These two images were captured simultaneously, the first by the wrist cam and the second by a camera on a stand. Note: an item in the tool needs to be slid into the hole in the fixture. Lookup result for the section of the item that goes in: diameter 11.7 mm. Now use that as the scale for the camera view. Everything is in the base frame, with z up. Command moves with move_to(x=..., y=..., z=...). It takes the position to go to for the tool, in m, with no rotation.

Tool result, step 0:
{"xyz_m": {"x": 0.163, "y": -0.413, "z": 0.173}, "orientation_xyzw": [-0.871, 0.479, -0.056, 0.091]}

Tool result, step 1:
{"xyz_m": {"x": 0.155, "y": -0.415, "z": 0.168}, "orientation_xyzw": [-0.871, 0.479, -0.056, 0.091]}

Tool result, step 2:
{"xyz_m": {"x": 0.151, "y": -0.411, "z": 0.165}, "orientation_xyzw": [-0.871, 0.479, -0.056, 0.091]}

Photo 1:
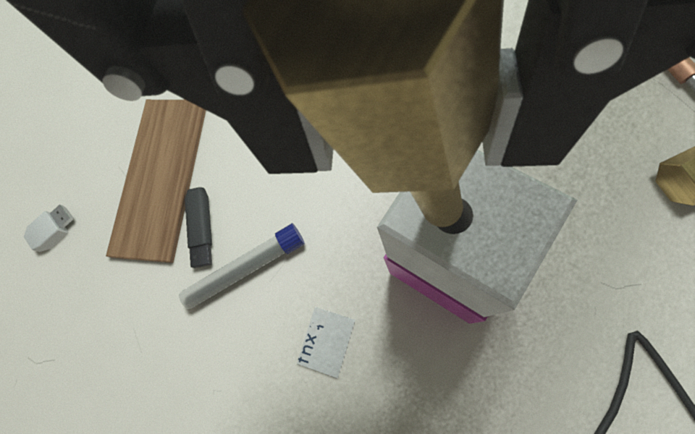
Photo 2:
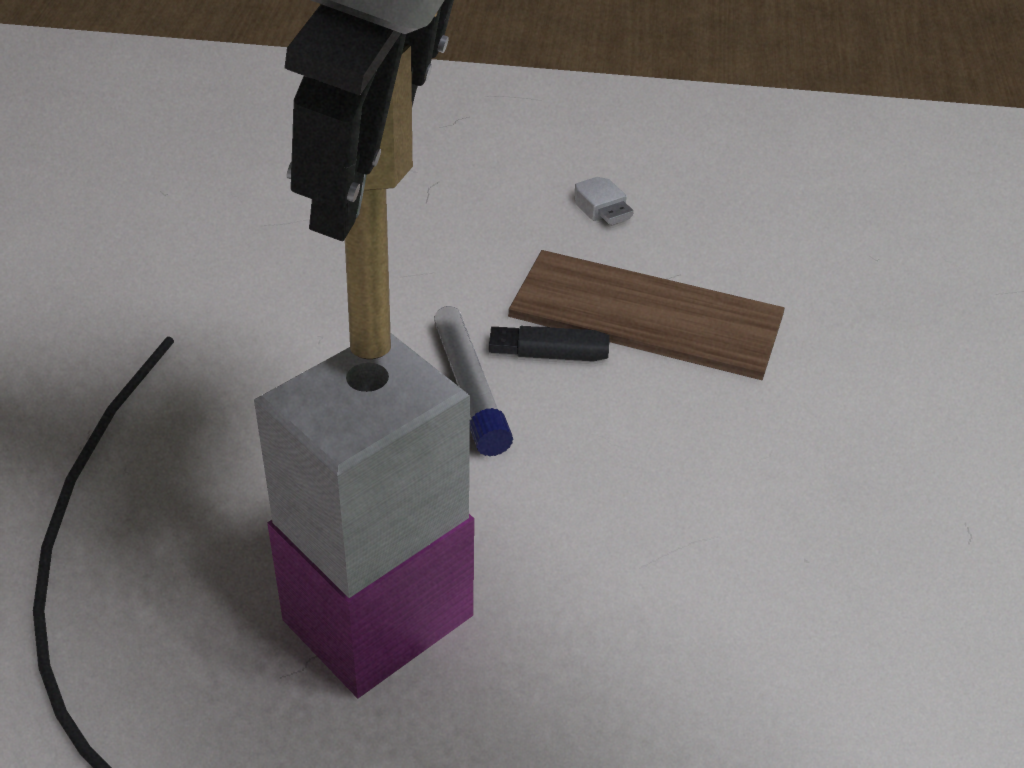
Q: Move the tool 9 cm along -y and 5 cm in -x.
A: move_to(x=0.101, y=-0.501, z=0.165)
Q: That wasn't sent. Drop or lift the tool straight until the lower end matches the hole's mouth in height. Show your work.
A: Now at {"x": 0.151, "y": -0.411, "z": 0.165}
Move by {"x": 0.000, "y": 0.000, "z": -0.007}
x: 0.151 + 0.000 = 0.151
y: -0.411 + 0.000 = -0.411
z: 0.165 - 0.007 = 0.158
So: move_to(x=0.151, y=-0.411, z=0.158)
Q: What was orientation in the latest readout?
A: [-0.871, 0.479, -0.056, 0.091]
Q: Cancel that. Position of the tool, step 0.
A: {"x": 0.163, "y": -0.413, "z": 0.173}
